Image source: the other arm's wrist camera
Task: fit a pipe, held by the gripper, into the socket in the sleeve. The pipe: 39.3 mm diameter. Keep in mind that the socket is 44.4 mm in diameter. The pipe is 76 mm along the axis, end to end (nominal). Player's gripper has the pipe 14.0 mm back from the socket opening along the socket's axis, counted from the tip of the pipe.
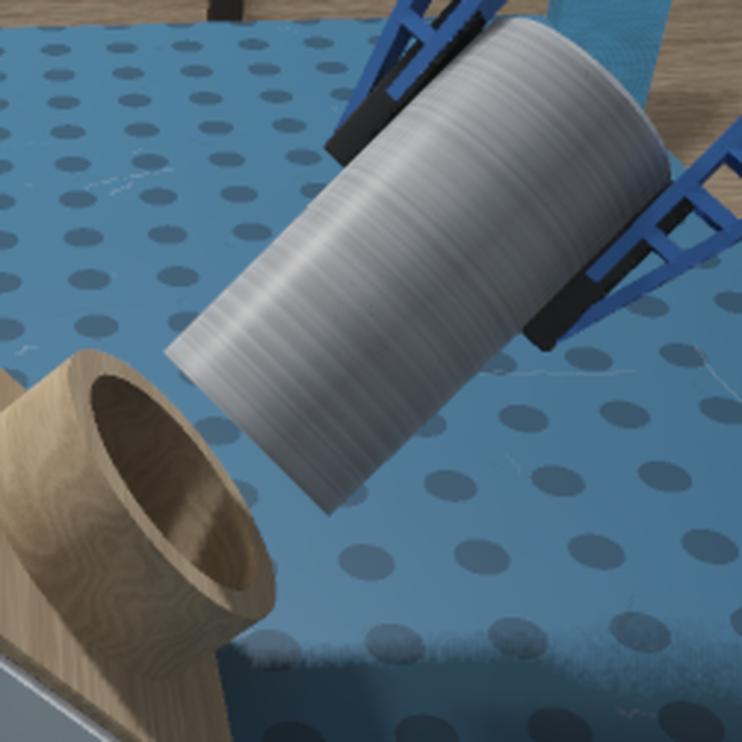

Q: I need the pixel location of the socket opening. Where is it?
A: [176, 480]
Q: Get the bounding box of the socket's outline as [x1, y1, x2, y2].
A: [90, 374, 256, 590]
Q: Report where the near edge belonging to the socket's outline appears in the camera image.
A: [140, 506]
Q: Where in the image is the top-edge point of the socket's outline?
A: [100, 375]
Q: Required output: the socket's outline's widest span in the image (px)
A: 259 px
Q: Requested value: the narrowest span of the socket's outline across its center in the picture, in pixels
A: 82 px
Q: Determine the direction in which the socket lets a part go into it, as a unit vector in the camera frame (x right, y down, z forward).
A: [-0.75, 0.55, 0.38]
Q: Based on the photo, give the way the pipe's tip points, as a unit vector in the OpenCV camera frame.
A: [-0.70, 0.70, 0.12]
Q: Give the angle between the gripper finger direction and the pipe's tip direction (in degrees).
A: 13 degrees
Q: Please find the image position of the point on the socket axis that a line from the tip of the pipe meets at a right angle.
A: [241, 433]
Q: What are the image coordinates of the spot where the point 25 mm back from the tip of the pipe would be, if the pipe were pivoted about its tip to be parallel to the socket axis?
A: [367, 346]
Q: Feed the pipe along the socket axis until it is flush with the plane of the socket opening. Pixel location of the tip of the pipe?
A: [181, 480]
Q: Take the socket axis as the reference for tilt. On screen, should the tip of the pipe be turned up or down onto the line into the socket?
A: up
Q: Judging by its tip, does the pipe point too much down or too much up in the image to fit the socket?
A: down
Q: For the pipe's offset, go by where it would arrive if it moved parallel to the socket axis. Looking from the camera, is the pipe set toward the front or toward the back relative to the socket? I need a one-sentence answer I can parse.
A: It is set toward the back.
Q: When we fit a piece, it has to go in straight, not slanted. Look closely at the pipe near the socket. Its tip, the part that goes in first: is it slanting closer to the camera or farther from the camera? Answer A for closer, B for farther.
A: A
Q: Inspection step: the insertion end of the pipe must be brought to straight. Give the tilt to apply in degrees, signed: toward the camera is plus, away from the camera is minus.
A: -15°
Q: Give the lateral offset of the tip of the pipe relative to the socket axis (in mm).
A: 3 mm
